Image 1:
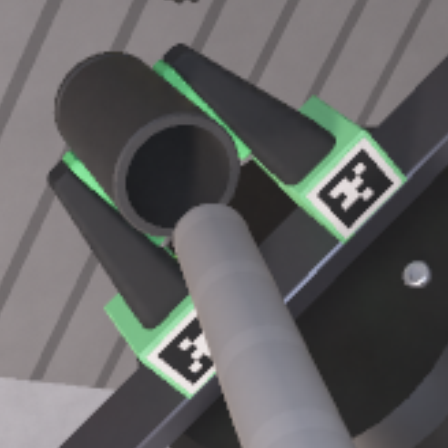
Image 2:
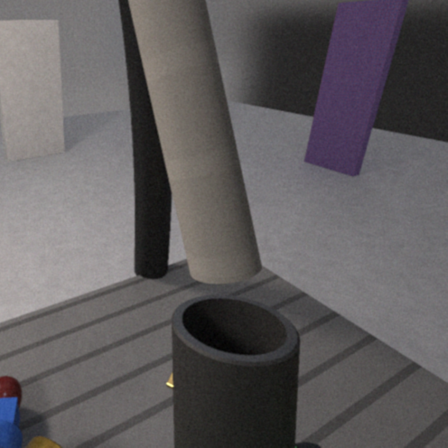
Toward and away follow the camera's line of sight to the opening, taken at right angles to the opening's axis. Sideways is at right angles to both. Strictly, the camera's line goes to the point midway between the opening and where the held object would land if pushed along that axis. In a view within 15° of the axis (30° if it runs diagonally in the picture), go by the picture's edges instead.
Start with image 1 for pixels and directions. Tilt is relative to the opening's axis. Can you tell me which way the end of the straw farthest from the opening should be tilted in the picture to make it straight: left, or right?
Right
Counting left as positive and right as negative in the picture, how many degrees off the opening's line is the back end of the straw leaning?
10°
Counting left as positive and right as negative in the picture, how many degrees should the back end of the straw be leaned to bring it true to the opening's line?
-10°
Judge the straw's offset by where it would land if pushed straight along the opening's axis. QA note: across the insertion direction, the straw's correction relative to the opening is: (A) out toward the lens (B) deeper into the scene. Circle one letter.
A
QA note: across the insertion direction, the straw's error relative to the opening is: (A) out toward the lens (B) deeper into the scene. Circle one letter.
B
